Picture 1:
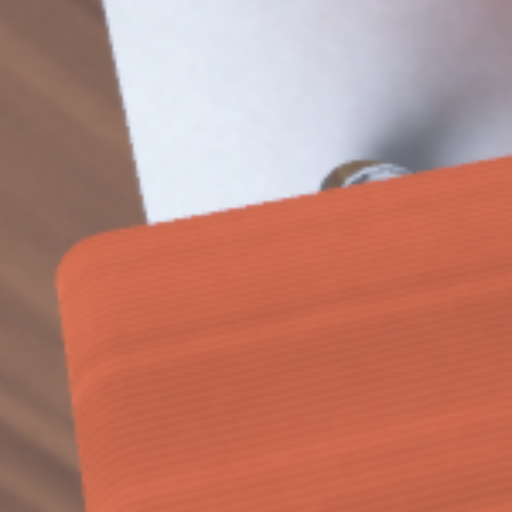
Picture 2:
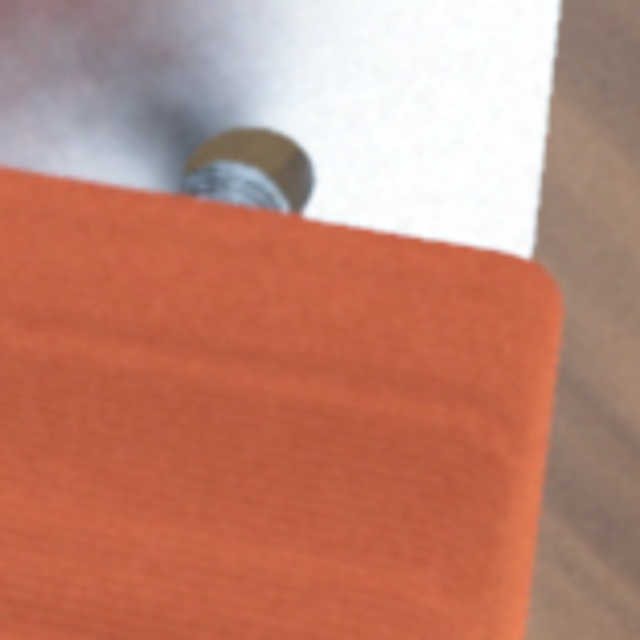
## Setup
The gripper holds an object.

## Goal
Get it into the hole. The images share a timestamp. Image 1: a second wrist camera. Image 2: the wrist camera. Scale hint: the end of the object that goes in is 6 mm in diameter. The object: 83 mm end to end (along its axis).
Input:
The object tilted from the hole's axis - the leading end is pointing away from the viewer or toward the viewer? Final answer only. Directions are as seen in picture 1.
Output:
Away
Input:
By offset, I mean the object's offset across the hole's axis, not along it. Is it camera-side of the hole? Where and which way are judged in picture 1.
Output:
Yes.
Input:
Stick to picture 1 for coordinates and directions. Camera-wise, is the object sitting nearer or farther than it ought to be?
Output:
nearer
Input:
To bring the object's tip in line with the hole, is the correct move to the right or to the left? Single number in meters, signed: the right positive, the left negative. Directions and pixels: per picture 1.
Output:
-0.0005
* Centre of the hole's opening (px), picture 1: [370, 203]
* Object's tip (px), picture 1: [380, 201]
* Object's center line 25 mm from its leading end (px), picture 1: [442, 465]
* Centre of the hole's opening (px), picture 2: [249, 183]
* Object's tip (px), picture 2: [233, 208]
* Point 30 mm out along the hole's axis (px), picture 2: [335, 621]
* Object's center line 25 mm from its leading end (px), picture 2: [111, 552]
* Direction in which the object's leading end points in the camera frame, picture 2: [0.29, -0.44, 0.85]
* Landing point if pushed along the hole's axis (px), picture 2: [231, 197]
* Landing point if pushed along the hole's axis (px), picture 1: [382, 192]
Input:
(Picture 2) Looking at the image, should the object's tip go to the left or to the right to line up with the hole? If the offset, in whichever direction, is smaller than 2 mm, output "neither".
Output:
neither
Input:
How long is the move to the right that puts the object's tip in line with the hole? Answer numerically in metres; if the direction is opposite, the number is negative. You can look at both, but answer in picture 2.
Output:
0.0010
